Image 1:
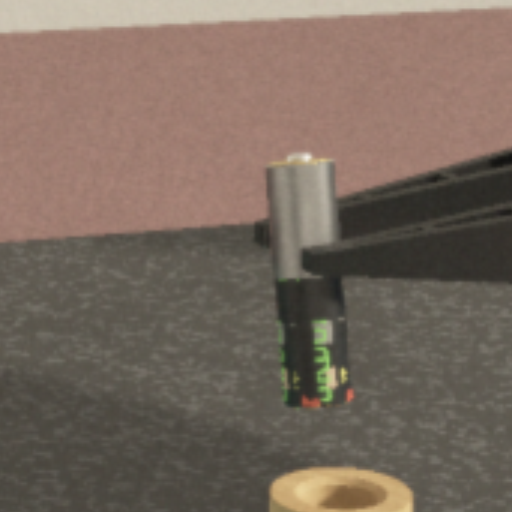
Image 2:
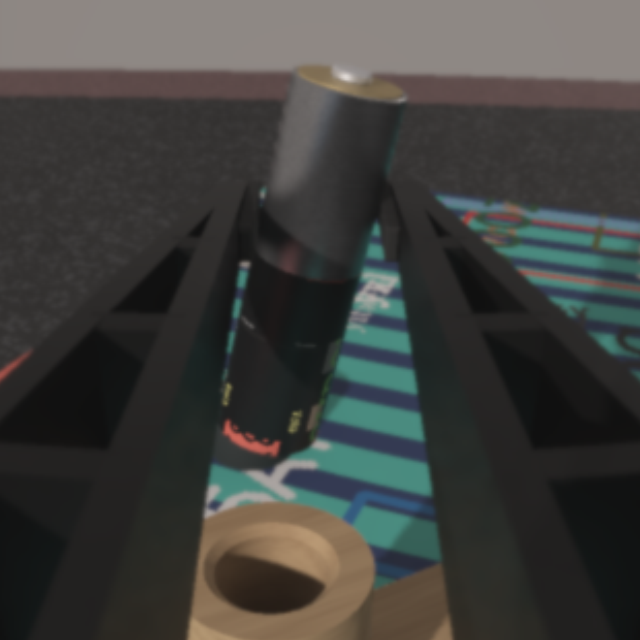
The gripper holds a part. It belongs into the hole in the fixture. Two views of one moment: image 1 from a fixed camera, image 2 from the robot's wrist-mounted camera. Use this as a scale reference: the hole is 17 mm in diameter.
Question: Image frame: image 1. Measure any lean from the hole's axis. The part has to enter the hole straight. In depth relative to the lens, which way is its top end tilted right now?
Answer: Away from the lens
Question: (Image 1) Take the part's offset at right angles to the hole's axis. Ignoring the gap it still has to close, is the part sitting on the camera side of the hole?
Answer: Yes
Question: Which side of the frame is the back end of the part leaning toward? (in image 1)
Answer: Left
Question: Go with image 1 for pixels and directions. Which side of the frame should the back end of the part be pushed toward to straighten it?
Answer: Right
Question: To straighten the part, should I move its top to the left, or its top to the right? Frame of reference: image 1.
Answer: Top to the right
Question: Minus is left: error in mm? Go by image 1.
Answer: -6 mm
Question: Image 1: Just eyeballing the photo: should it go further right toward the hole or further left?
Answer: It should go further right.
